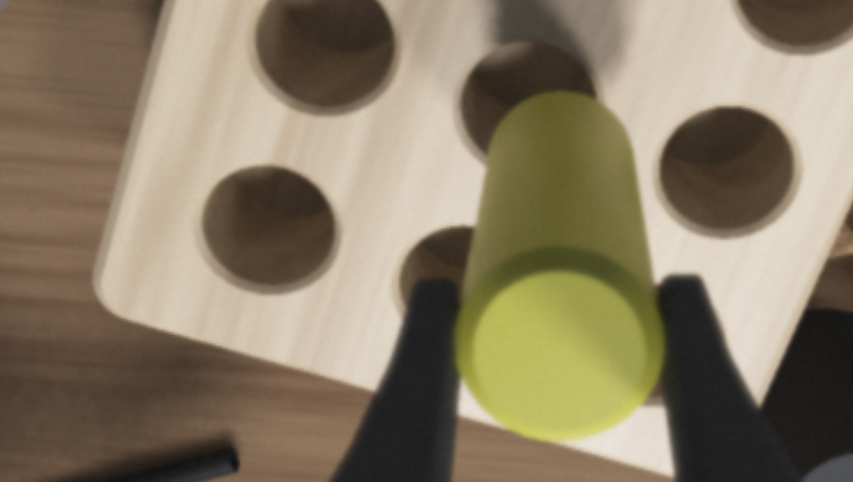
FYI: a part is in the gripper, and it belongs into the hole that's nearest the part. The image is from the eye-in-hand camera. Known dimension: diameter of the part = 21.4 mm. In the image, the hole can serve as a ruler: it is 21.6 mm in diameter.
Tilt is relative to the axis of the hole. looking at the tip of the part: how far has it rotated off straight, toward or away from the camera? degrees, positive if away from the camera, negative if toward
+7°
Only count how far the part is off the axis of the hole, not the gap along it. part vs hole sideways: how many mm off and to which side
4.8 mm, right
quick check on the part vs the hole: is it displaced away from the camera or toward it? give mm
away from the camera, 2.2 mm
